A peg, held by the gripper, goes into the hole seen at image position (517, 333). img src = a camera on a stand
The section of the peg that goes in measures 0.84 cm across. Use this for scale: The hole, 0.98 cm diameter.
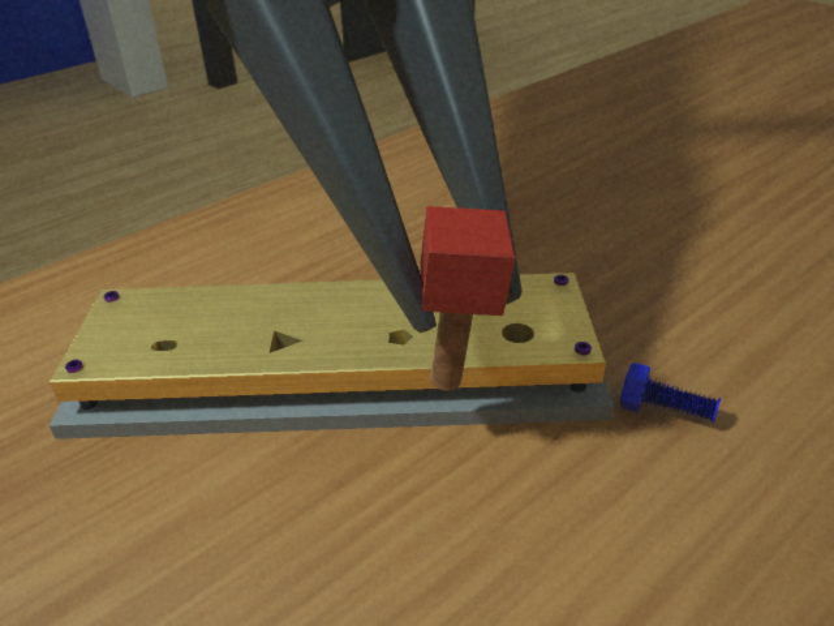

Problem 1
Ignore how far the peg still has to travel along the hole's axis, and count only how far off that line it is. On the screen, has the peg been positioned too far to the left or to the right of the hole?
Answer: It has been positioned too far to the left.
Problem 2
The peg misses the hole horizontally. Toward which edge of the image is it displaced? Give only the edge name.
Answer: left
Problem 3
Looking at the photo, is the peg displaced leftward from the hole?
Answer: Yes
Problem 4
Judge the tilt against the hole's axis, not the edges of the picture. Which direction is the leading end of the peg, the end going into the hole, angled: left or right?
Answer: left
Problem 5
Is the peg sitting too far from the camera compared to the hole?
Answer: No
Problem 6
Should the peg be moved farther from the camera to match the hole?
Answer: Yes
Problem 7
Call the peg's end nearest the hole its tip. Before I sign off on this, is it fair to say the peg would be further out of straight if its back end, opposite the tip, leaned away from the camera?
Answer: No
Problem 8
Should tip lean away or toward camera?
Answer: toward
